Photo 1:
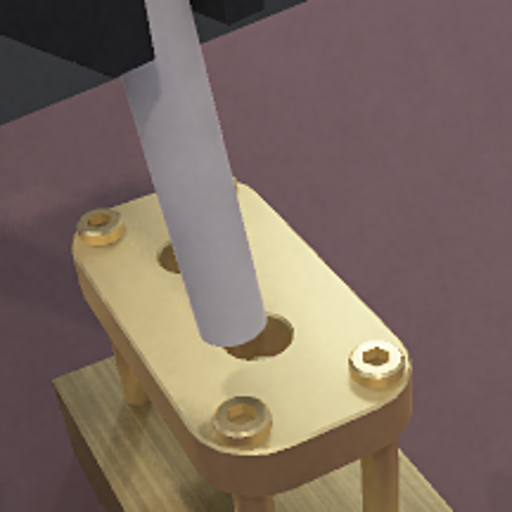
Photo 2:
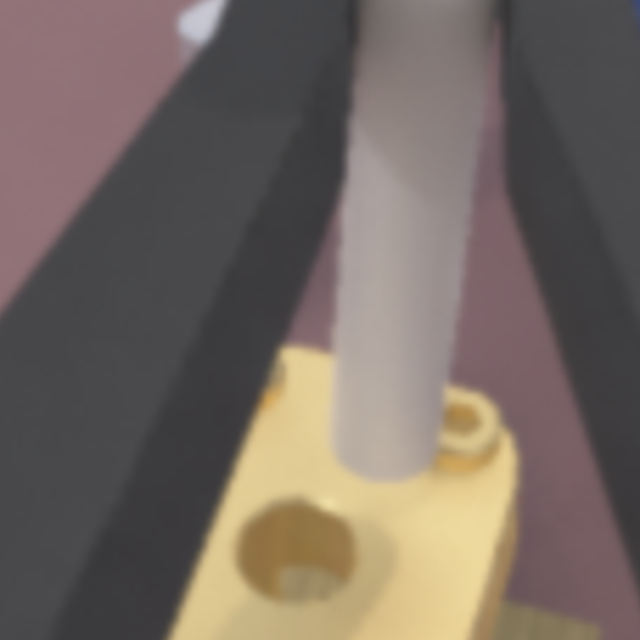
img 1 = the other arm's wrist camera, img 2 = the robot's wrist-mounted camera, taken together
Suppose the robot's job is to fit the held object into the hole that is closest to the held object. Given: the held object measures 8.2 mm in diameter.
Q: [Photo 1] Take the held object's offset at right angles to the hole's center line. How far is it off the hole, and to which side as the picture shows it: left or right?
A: 2.7 mm to the left

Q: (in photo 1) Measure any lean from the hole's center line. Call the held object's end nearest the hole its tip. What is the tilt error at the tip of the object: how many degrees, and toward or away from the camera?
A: 2° toward the camera

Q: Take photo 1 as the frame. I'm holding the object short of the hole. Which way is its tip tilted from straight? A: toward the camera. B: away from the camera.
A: A

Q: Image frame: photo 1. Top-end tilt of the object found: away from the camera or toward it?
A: The top end is tilted 2° away from the camera.

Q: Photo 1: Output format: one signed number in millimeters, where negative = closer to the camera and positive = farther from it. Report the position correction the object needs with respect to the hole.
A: 6.6

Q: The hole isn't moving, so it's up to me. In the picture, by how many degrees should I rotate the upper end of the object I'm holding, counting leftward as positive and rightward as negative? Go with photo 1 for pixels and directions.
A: -6°

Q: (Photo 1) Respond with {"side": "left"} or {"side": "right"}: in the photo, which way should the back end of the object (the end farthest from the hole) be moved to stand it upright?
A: {"side": "right"}
